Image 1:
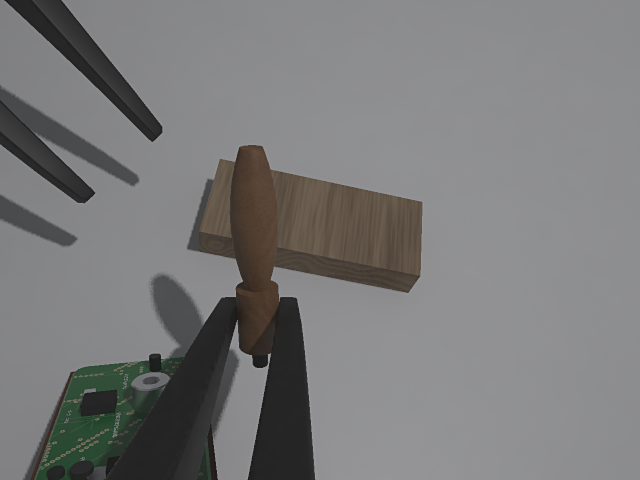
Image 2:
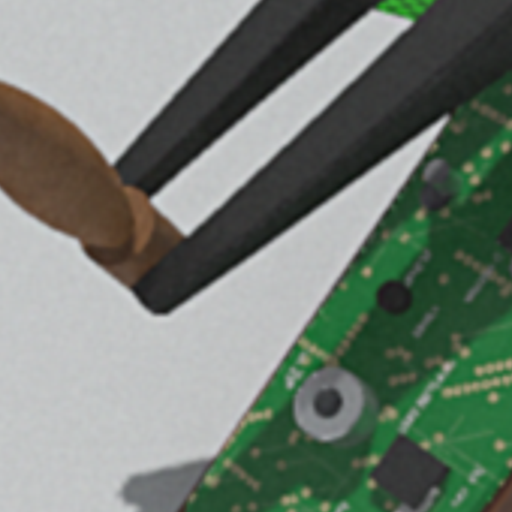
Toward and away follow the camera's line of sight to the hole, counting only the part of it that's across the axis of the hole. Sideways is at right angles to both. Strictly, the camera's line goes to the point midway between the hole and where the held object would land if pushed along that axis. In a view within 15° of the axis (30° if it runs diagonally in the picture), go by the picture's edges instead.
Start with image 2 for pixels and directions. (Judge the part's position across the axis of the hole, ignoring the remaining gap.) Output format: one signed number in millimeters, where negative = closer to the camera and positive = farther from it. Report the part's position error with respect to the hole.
34.3

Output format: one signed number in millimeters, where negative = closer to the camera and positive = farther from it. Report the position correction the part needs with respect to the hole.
-34.3

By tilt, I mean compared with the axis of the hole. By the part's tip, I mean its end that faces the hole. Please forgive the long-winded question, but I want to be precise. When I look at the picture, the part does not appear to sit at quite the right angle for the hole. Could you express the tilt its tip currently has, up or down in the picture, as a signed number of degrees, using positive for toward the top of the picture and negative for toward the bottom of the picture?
-6°

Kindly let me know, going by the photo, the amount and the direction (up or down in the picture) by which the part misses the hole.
Up, 6.0 mm

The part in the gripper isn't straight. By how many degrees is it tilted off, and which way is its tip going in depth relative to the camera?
3°, tip away from the camera
